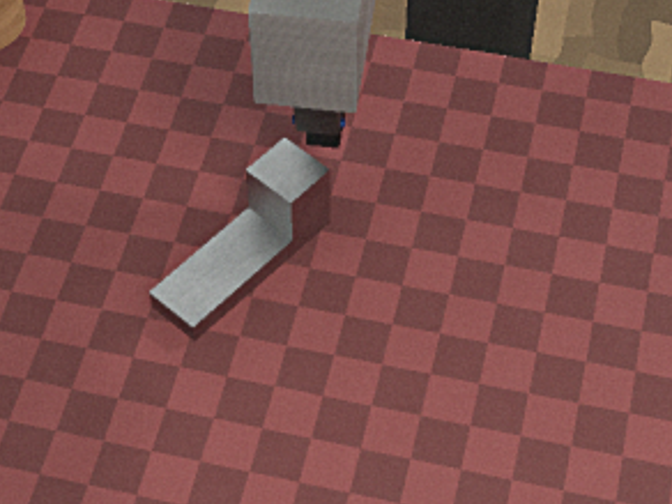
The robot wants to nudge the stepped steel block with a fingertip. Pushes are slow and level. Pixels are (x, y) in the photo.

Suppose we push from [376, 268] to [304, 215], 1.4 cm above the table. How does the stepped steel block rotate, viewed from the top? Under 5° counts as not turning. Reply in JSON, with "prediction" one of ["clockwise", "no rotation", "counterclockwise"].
{"prediction": "counterclockwise"}
